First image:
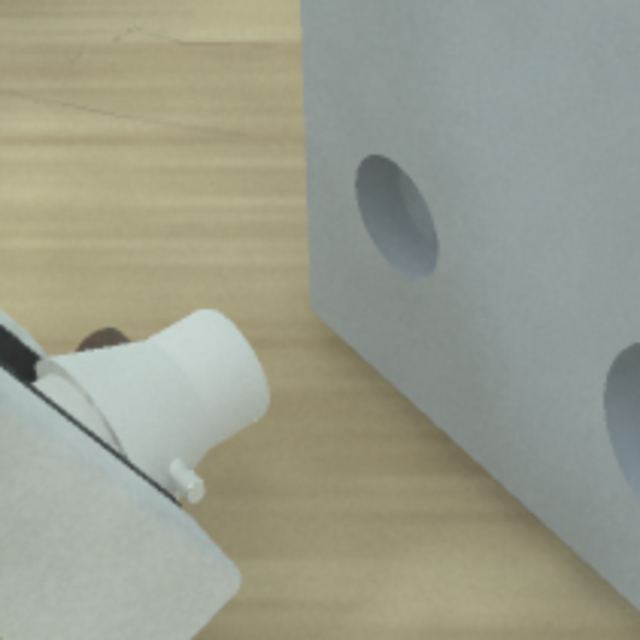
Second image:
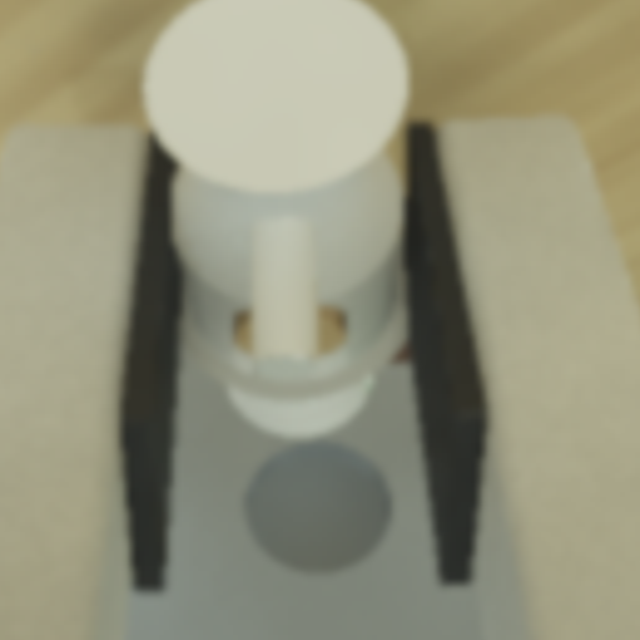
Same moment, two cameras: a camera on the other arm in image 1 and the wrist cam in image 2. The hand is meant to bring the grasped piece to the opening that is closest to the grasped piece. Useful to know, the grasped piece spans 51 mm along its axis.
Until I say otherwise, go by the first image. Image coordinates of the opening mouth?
[395, 217]
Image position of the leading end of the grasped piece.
[233, 361]
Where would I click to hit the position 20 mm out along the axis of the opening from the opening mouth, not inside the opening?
[247, 288]
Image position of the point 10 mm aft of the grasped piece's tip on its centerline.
[157, 406]
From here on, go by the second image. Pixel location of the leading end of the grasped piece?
[299, 374]
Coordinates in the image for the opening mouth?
[318, 506]
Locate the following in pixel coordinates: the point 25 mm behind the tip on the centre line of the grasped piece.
[289, 255]
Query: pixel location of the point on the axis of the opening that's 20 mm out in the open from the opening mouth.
[323, 453]
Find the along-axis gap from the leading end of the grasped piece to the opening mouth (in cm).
2.36
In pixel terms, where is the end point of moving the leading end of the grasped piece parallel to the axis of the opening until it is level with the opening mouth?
[296, 447]
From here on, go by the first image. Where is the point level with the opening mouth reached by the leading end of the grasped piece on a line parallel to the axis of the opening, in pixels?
[407, 274]
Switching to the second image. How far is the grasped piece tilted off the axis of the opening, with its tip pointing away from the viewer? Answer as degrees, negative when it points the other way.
-3
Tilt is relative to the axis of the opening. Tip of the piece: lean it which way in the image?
Left
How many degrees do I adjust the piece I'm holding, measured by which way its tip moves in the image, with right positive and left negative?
-3°
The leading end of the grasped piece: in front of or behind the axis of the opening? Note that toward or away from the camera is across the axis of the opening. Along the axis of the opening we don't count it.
behind
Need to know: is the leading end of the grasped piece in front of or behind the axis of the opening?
behind
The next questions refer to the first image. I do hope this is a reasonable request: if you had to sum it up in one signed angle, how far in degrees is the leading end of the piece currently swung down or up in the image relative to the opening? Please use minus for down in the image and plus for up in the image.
+4°
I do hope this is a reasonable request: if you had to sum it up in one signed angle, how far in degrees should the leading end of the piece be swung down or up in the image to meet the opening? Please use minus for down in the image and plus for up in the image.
-4°
